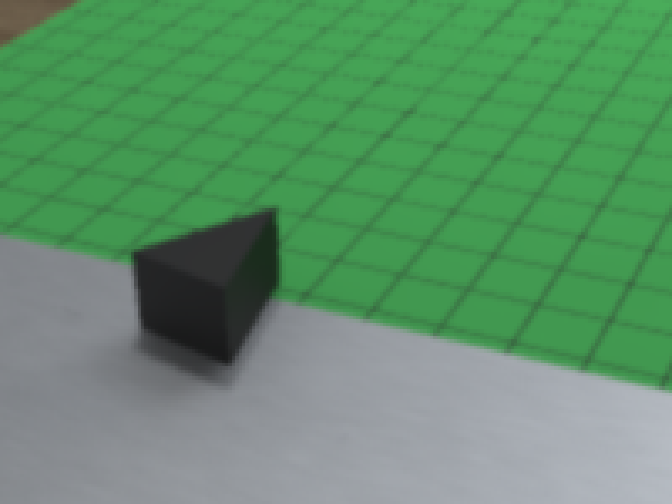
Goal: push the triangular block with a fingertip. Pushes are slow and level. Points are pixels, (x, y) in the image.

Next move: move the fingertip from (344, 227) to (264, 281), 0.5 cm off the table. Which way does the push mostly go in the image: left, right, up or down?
left

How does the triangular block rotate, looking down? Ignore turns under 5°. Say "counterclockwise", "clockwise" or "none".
none
